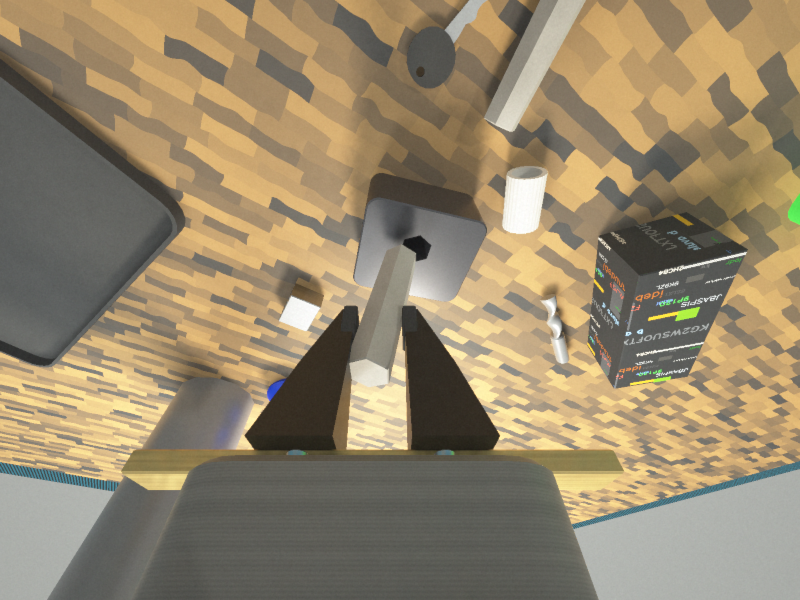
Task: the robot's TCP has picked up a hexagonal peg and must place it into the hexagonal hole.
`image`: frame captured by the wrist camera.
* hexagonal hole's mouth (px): (415,249)
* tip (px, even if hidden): (401,258)
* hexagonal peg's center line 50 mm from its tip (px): (381,325)
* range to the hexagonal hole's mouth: 17.1 cm
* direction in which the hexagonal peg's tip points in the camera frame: [0.18, -0.66, 0.73]
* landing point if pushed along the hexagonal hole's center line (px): (400,249)
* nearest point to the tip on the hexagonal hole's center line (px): (416,258)
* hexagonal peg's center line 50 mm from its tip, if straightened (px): (403,326)
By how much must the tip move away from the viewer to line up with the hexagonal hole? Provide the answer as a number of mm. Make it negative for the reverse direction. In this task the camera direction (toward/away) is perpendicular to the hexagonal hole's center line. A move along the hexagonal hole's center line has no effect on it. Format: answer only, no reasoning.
1
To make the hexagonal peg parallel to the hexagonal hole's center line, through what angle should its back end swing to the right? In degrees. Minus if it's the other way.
10
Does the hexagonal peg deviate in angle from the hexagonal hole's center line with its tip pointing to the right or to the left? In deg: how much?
right, 10°
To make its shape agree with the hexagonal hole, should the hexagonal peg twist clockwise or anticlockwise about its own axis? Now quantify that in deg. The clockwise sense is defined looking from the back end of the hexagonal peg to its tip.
clockwise, 13°
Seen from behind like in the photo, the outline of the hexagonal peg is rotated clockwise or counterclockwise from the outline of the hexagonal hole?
counterclockwise
